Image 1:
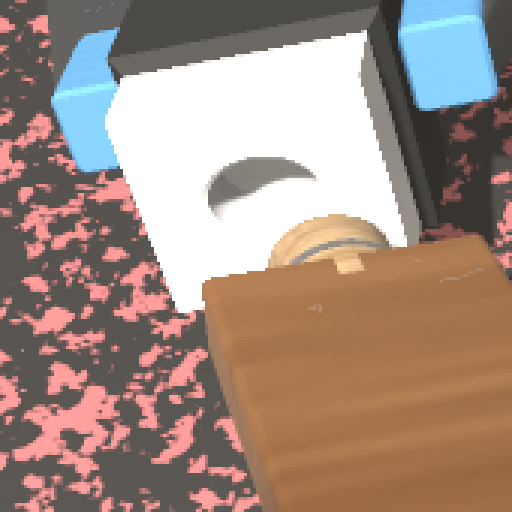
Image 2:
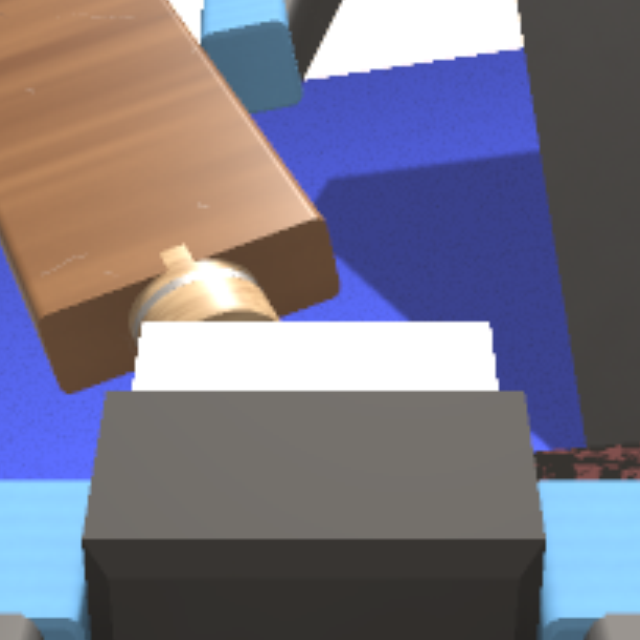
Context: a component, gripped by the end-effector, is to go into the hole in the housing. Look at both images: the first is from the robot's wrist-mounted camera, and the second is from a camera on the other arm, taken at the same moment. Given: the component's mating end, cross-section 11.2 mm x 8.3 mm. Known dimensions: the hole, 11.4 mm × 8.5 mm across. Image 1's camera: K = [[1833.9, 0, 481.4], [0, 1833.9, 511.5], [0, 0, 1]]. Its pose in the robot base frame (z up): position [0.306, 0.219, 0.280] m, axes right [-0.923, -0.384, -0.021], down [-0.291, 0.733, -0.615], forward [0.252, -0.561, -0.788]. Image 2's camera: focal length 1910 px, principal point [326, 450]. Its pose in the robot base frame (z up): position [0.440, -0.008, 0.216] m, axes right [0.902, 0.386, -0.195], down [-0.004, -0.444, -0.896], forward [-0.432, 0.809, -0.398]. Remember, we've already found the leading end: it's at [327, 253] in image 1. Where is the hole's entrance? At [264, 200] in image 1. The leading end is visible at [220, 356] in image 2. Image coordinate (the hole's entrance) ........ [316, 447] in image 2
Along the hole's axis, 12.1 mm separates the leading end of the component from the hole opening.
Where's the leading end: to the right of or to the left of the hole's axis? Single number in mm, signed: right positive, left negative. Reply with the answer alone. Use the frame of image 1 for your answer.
+6.8
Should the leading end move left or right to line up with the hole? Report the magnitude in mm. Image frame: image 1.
left, 6.8 mm
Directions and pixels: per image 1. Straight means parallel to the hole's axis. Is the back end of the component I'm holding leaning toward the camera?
Yes.
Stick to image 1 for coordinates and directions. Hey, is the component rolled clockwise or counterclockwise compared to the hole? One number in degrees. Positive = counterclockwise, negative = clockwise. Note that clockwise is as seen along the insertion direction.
-12
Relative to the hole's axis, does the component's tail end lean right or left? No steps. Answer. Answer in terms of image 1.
right
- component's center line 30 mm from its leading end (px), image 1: [412, 433]
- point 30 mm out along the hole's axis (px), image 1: [218, 384]
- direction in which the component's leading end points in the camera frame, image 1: [-0.29, -0.57, 0.77]
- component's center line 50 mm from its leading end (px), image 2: [79, 99]
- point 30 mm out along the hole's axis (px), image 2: [317, 242]
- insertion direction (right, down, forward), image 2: [0.00, 0.59, -0.81]
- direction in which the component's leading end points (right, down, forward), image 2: [0.32, 0.55, -0.77]
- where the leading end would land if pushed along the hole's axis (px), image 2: [213, 446]
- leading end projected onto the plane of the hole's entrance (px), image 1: [340, 186]
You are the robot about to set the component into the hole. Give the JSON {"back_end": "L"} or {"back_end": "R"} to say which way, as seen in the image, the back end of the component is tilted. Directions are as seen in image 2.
{"back_end": "L"}
